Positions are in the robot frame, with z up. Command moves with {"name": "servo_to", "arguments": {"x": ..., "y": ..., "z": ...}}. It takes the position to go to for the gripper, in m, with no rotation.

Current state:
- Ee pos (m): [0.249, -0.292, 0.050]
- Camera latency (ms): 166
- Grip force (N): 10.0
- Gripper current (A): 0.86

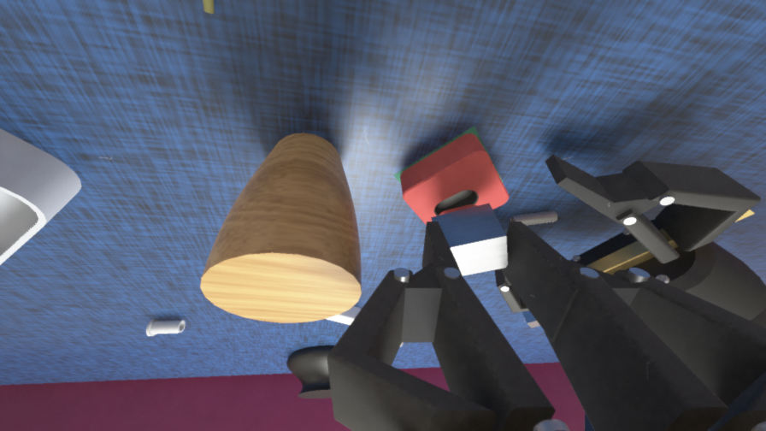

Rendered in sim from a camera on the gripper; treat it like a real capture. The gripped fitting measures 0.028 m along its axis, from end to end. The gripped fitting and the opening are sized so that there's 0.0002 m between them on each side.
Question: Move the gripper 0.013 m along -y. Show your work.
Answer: Now at [0.249, -0.292, 0.050]
Move by [0.000, -0.013, 0.000]
x: 0.249 + 0.000 = 0.249
y: -0.292 - 0.013 = -0.305
z: 0.050 + 0.000 = 0.050
Answer: {"name": "servo_to", "arguments": {"x": 0.249, "y": -0.305, "z": 0.050}}
